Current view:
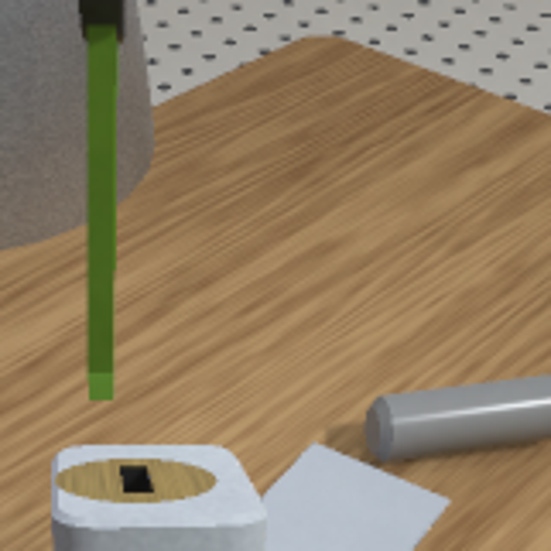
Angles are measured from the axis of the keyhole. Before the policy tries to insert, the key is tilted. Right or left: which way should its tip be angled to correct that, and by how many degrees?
Right, 1.7 degrees

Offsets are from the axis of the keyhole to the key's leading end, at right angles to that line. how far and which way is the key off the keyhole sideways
3 mm left

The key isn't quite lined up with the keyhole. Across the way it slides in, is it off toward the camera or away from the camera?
away
